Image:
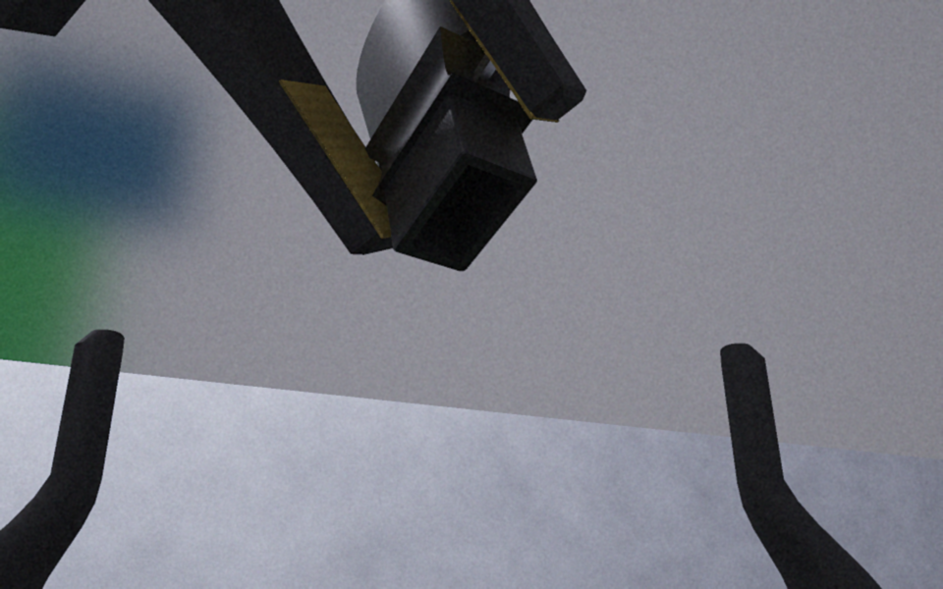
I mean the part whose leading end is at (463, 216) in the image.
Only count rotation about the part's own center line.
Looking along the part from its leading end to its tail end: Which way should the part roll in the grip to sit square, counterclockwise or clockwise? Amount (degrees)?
Clockwise, 18 degrees
